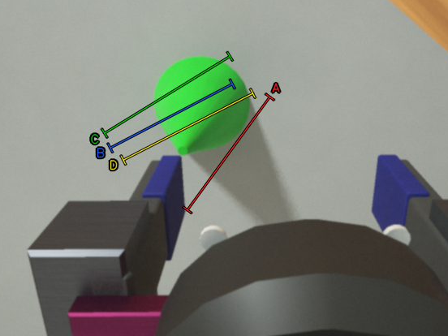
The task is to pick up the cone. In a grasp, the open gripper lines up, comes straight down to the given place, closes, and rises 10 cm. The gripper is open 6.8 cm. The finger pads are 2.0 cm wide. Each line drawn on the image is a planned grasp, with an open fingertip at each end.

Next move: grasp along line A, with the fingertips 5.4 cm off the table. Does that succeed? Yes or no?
No
